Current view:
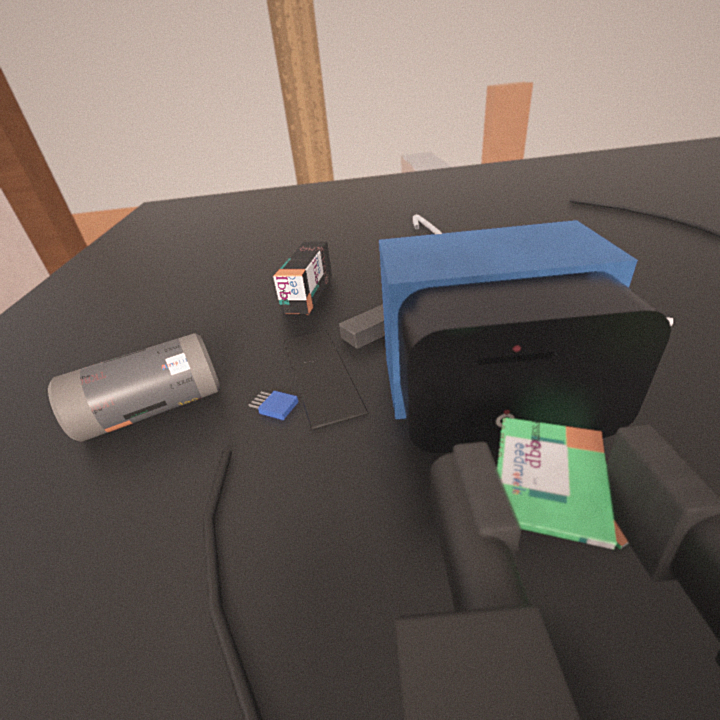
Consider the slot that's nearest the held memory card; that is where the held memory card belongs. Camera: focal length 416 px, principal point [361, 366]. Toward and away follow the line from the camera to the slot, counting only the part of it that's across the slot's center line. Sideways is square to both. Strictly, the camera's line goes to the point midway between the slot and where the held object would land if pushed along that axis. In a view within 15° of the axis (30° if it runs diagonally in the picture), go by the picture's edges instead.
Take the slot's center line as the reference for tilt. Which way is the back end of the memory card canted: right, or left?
It's canted left.

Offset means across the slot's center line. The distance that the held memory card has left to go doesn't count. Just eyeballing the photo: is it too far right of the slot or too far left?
It's too far left.

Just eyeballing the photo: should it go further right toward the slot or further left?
It should go further right.

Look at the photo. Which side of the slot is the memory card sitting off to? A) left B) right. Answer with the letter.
A
